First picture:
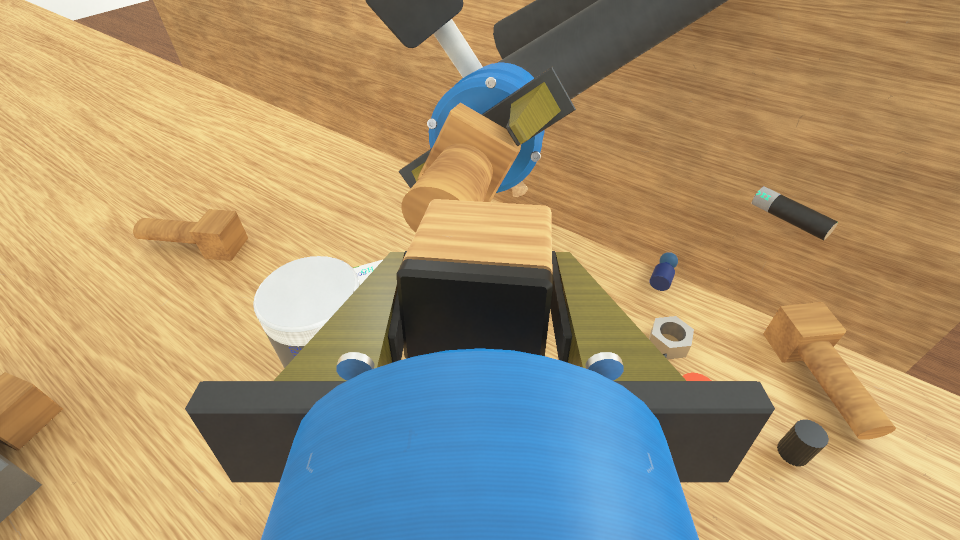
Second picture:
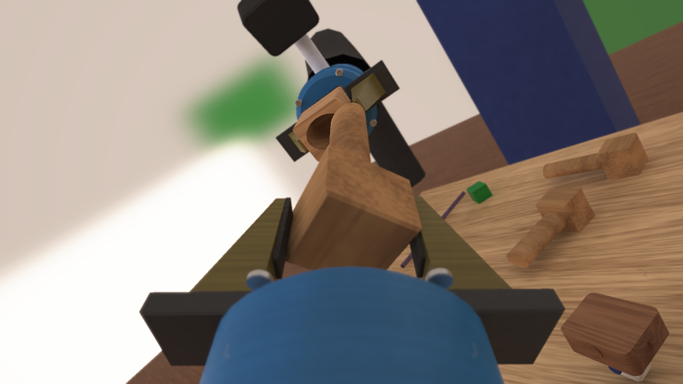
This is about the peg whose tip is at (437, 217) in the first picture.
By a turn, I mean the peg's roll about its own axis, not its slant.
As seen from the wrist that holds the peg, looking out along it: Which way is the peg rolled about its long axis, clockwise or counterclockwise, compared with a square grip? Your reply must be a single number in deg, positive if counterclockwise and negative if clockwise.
-28.1

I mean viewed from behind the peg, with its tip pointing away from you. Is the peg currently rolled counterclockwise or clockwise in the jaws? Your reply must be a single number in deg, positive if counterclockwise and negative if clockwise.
-28.1
